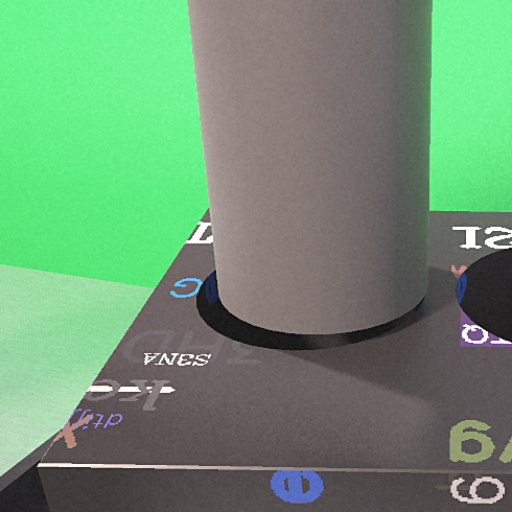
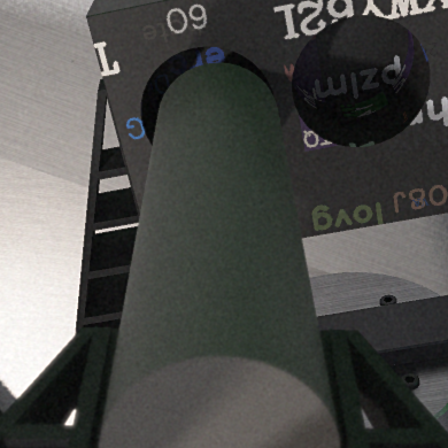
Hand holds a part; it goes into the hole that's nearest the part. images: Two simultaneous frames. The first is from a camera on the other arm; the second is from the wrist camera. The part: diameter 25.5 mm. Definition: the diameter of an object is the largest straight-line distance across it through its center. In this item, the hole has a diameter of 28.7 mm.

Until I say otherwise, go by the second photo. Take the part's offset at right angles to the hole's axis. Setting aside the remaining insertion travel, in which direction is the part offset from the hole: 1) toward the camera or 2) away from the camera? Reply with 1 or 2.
2
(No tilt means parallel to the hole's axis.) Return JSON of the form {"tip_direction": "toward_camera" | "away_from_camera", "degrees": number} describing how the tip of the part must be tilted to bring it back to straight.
{"tip_direction": "toward_camera", "degrees": 2.2}
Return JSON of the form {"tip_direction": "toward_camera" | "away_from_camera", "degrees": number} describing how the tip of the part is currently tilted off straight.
{"tip_direction": "away_from_camera", "degrees": 2.2}
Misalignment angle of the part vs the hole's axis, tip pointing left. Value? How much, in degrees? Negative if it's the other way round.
0.3
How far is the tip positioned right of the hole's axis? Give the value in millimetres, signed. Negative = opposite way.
2.2
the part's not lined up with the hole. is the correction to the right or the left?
to the left
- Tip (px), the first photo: (325, 282)
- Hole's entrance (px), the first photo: (313, 288)
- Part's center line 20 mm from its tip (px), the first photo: (317, 125)
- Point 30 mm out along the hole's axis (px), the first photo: (295, 49)
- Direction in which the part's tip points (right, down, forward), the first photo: [-0.03, 0.89, 0.45]
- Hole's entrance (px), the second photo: (208, 112)
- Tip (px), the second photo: (218, 121)
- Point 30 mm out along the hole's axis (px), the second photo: (205, 170)
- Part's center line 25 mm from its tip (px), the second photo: (218, 165)
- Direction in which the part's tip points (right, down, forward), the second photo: [0.01, -0.43, 0.90]
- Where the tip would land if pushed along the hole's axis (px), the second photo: (218, 118)
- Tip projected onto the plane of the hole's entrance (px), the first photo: (325, 295)
